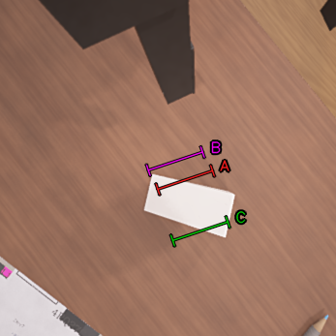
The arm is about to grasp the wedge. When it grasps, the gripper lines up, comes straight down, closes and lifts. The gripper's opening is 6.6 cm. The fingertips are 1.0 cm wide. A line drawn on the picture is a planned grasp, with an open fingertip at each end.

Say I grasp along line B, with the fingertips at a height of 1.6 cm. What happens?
The fingers miss it, and close on air.
